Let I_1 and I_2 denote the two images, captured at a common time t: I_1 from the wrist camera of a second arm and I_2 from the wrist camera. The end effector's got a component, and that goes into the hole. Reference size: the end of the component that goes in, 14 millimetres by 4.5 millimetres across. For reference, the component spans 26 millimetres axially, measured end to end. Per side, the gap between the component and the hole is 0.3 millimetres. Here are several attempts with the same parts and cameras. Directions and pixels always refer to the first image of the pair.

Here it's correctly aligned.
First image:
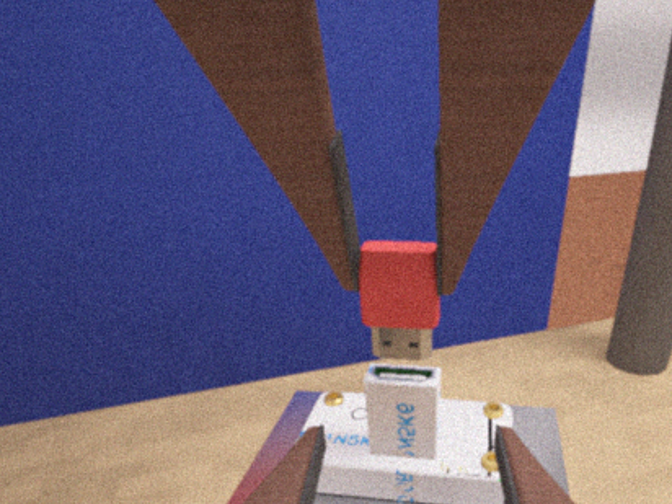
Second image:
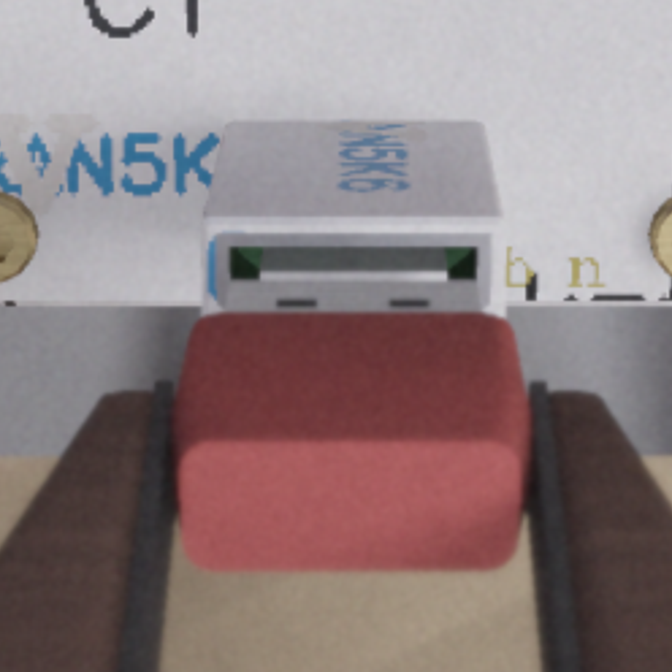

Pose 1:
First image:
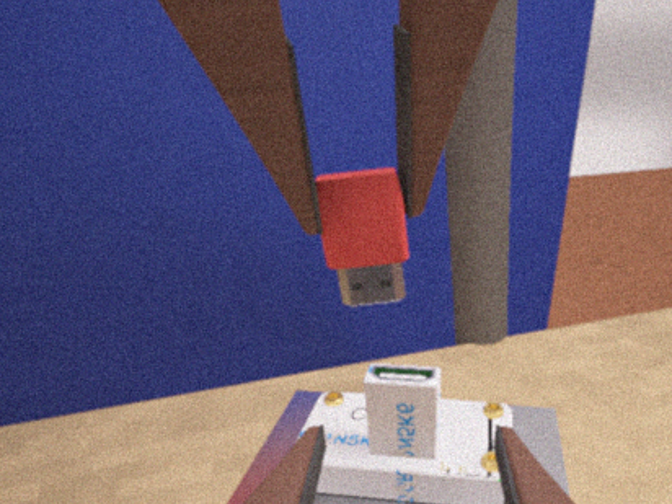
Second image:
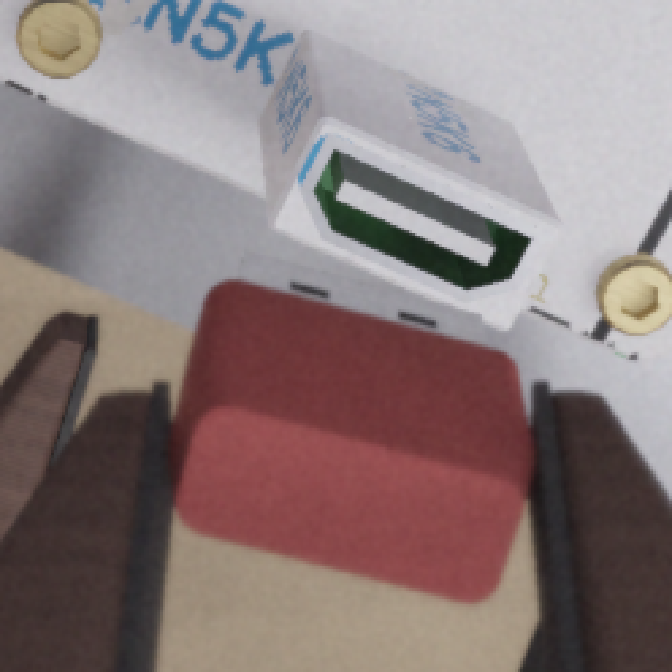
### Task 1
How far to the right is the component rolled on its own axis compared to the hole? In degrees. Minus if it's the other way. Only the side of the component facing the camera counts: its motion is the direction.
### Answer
+10.3
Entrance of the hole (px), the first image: (402, 373)
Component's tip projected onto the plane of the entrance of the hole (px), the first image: (379, 374)
